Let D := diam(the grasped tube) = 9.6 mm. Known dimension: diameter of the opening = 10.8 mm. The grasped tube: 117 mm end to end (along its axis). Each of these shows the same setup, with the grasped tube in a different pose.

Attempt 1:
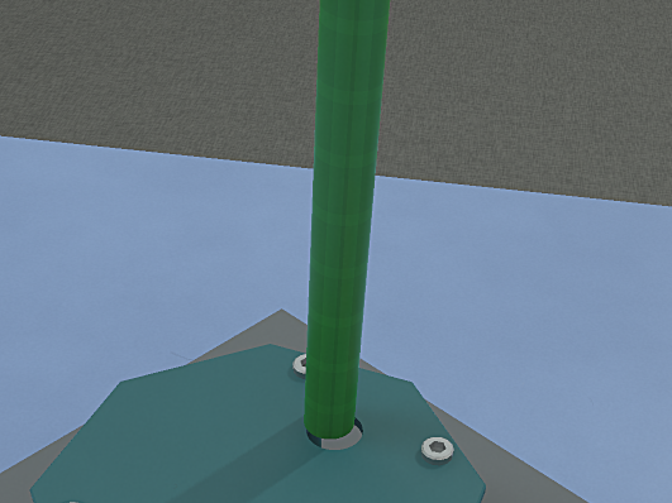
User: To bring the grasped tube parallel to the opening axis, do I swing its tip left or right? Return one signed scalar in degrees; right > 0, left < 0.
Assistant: 3
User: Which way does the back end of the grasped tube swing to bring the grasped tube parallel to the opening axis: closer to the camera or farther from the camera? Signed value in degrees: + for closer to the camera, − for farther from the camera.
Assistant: -1
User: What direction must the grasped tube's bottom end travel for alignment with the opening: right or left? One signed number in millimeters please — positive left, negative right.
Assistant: -1.0
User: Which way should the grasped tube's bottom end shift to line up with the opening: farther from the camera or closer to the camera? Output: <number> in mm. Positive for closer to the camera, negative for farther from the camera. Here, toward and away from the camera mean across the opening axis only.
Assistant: 2.0
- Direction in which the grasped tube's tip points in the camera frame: [-0.12, 0.69, 0.71]

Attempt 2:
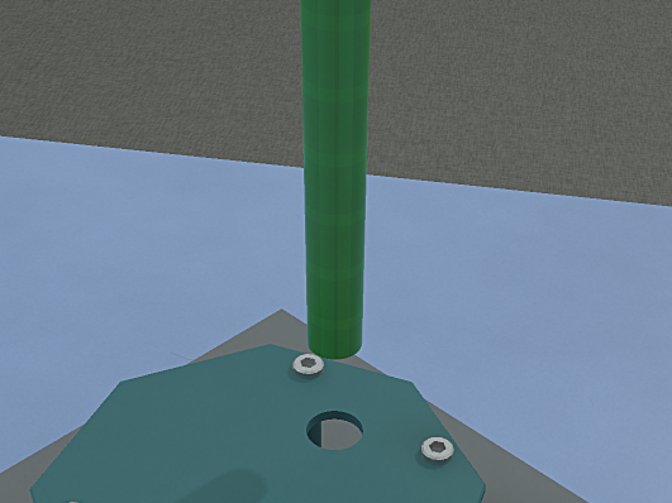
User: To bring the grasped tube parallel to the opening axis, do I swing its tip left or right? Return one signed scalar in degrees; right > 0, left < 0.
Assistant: 0
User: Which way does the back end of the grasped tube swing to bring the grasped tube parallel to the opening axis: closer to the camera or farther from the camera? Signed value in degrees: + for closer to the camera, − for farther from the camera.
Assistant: 0
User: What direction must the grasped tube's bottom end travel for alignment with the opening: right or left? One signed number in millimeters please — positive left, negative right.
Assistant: 0.0
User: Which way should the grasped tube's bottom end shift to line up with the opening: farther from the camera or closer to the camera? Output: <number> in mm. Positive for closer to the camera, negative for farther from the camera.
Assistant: 0.0
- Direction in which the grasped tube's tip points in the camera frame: [-0.07, 0.70, 0.71]
